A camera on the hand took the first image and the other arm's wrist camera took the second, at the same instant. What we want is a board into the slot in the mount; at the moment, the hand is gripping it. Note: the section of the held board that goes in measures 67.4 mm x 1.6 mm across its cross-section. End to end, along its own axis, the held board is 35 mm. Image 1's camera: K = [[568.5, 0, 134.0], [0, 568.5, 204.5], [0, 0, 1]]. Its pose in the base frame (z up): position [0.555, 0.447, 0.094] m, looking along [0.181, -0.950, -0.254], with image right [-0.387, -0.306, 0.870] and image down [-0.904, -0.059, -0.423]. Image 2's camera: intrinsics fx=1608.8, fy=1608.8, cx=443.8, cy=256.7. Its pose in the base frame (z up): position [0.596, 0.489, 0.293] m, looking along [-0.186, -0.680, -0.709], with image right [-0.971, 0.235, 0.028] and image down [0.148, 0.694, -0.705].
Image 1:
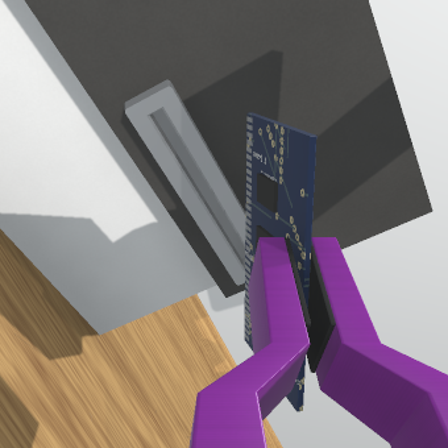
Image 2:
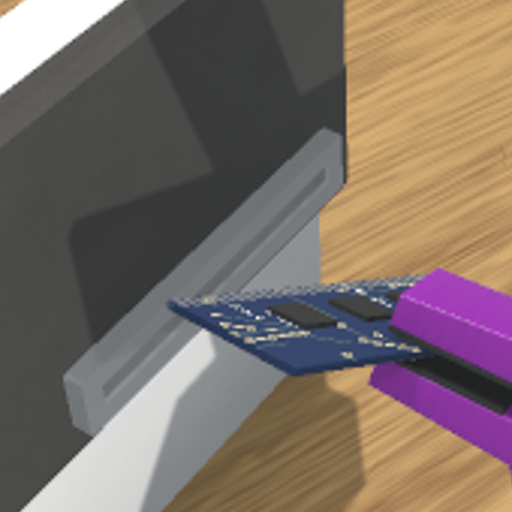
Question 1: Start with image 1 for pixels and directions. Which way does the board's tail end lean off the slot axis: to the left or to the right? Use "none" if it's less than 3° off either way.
right
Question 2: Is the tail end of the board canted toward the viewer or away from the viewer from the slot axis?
toward
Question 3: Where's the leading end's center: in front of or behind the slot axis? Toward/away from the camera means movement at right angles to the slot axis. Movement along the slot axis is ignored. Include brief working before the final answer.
Image 1: leading end at [247, 233], slot at [208, 198]
Image 2: leading end at [317, 288], slot at [224, 276]
Let g be the gap along the axis, d the offset away from image 1's camera, and s the offset to the right in image 1
s ≈ 8.2 mm
In image 1 it looks 12.1 mm out along the axis: 0.61 g + 0.79 d - 0.03 s = 12.1
In image 2 it looks 16.2 mm out along the axis: 0.89 g + 0.34 d - 0.31 s = 16.2
Solving: g = 21.4 mm, d = -0.9 mm
So: in front
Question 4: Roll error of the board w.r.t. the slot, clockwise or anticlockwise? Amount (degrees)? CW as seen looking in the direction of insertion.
29° clockwise
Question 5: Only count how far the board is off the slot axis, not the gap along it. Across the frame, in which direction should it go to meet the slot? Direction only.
left
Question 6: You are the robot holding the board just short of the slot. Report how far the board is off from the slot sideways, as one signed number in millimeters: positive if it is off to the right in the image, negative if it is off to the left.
+8.2 mm
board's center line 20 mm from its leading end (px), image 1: [278, 260]
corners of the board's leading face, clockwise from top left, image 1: [246, 117], [252, 117], [249, 334], [244, 335]
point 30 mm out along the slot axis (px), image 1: [225, 263]
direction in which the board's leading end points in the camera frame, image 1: [-0.19, -0.29, 0.94]
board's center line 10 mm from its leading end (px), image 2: [352, 305]
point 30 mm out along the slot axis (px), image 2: [354, 339]
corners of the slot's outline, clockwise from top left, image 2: [105, 385], [327, 167], [327, 181], [107, 400]
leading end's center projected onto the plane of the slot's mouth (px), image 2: [224, 243]
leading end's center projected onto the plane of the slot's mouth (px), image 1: [233, 189]
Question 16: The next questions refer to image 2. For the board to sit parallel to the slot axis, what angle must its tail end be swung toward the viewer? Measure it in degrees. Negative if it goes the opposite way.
-21
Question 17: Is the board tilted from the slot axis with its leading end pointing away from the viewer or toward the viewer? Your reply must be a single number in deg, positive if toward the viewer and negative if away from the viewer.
-21
